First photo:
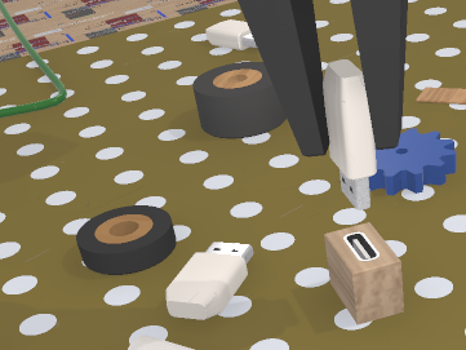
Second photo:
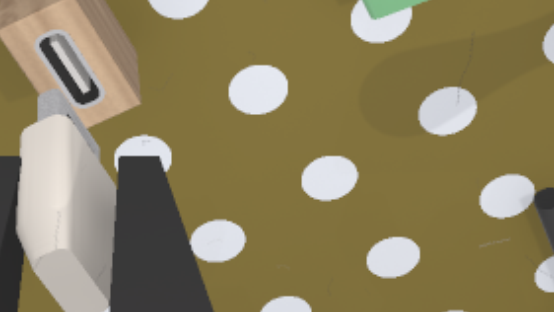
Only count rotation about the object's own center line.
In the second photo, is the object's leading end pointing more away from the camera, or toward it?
Away
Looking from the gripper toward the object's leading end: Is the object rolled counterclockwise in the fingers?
Yes
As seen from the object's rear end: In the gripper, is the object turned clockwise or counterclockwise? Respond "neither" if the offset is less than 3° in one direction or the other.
Counterclockwise
